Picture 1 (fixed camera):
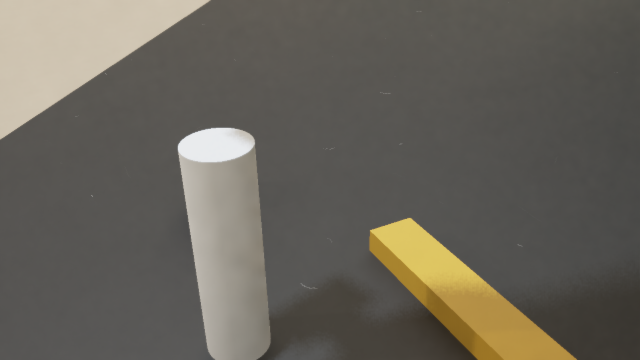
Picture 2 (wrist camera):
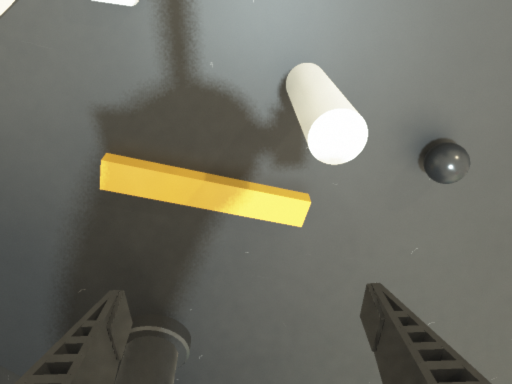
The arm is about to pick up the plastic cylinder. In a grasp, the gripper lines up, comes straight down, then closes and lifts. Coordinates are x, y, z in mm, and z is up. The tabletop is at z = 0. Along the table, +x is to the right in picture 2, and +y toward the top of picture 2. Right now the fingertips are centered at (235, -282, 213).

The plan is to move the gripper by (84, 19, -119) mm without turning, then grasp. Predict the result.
A finger hits the plastic cylinder on the way in.
